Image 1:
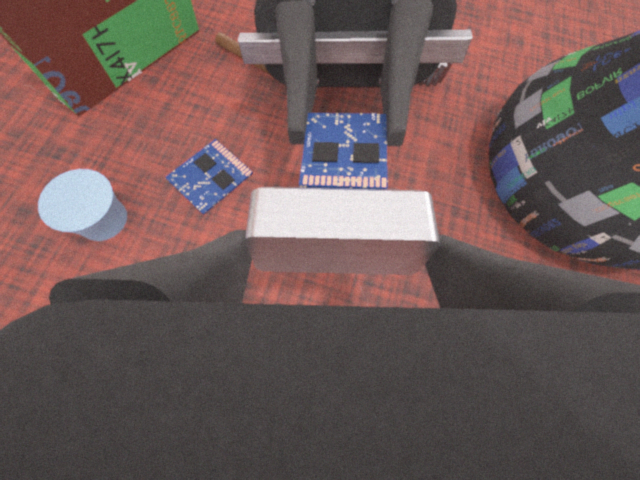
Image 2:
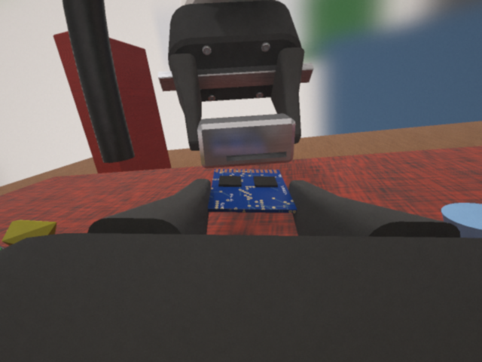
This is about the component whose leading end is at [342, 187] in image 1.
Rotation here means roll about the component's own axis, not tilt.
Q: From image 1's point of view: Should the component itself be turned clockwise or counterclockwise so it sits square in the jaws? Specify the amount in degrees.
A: 0°
